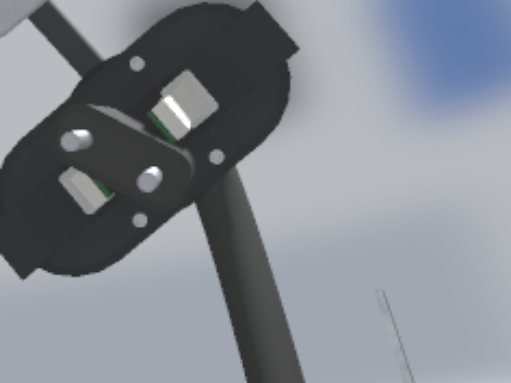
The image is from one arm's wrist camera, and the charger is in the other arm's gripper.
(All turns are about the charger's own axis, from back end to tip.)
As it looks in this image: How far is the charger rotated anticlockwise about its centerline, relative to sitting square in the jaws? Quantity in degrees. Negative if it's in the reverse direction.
23

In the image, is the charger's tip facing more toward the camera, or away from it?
Toward

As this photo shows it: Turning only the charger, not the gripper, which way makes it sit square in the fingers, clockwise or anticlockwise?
Clockwise

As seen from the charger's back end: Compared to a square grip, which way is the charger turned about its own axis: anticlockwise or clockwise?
Clockwise
